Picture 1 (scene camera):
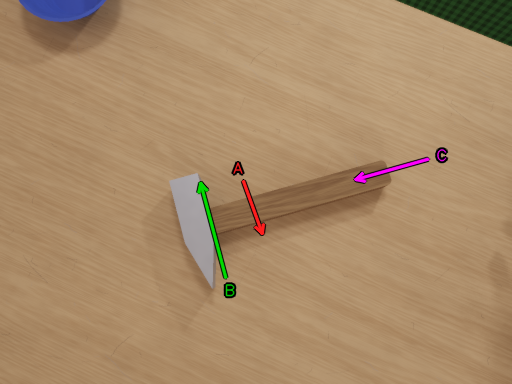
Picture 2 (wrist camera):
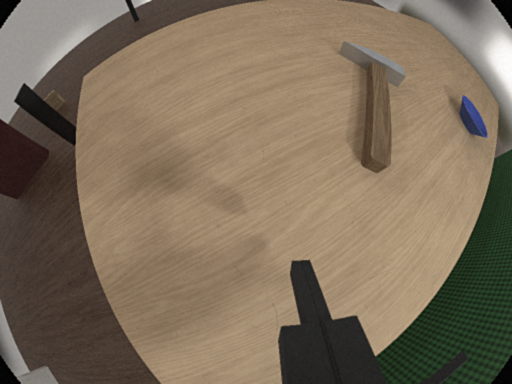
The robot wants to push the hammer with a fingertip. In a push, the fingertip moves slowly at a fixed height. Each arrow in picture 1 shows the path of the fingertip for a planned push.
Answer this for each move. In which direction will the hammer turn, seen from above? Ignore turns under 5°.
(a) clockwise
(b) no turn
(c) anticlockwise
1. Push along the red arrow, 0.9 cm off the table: a
